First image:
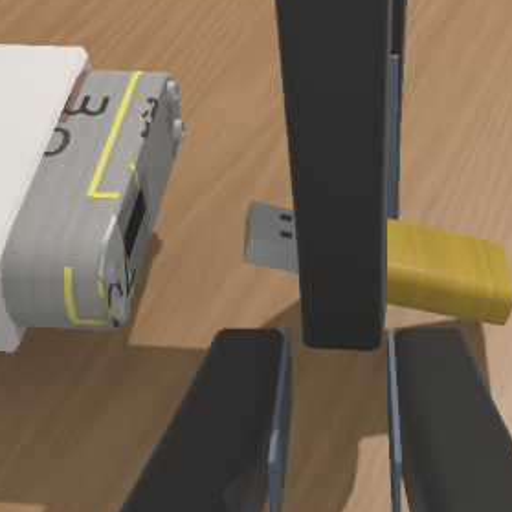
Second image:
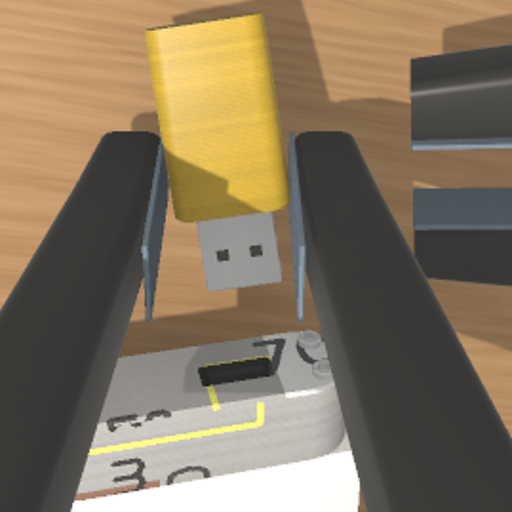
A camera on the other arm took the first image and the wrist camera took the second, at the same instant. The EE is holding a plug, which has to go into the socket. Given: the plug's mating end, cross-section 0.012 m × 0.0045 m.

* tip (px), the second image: (245,282)
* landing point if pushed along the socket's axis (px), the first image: (132,225)
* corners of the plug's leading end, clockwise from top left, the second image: (209,283), (282,273), (282,282), (207,292)
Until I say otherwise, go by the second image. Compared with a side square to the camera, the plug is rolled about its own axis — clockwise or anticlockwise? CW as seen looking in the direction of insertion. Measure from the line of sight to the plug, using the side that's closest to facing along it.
clockwise
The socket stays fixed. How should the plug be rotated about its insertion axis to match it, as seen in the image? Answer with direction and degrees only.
counterclockwise 13.4 degrees
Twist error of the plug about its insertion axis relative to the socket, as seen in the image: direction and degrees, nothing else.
clockwise 13.4°
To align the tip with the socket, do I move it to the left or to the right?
left
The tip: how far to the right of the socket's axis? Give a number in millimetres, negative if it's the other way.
1.5
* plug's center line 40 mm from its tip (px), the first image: (487,280)
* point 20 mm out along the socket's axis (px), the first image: (259,228)
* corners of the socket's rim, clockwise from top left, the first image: (140,185), (146,208), (128,262), (123,238)
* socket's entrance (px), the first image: (134,223)
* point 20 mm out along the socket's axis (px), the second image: (235,272)
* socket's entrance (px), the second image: (236,371)
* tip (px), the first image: (246,230)
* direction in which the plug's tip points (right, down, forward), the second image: [0.15, 0.97, 0.17]
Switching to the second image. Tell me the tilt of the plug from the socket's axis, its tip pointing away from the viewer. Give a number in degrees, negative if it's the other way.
-15.9
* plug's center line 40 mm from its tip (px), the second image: (205,36)
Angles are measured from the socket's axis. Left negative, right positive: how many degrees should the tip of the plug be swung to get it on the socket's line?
-8.6°
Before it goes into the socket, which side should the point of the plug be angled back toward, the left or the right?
It should be angled back toward the left.
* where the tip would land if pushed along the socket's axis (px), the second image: (245,372)
